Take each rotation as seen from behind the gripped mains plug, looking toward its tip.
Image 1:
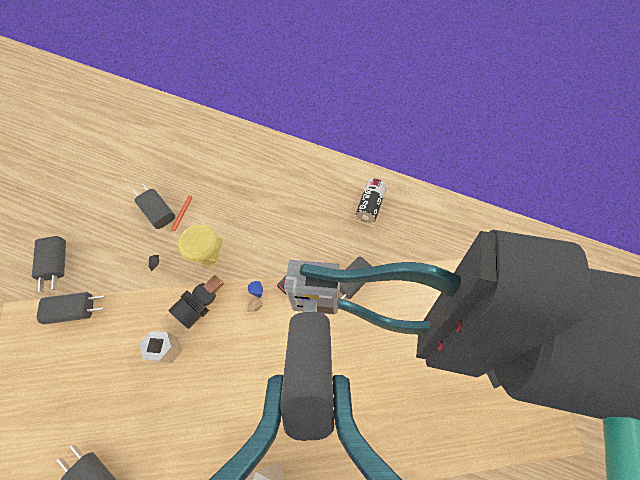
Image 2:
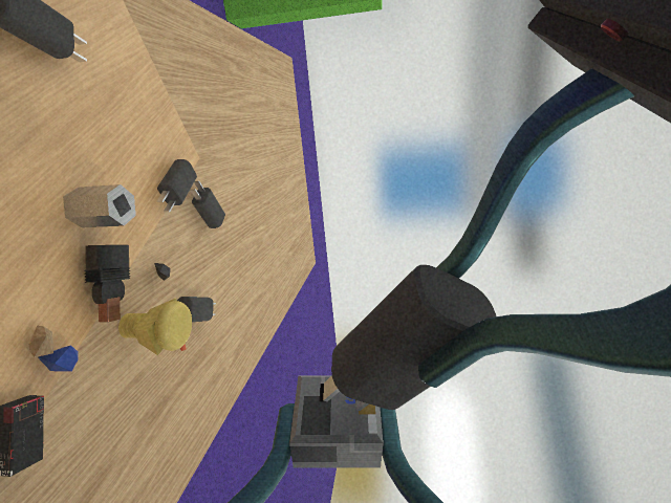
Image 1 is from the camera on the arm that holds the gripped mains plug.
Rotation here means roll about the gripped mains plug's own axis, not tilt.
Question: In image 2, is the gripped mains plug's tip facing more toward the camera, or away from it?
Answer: Away
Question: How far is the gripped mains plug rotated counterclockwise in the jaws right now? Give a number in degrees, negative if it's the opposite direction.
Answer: 4
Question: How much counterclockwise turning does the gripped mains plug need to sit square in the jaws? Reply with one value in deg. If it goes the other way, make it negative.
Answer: -4
